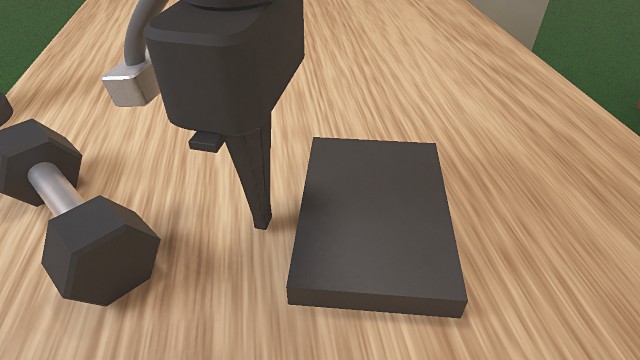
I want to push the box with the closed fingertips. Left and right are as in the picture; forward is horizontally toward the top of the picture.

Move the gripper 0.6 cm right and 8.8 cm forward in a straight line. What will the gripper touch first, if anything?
Nothing
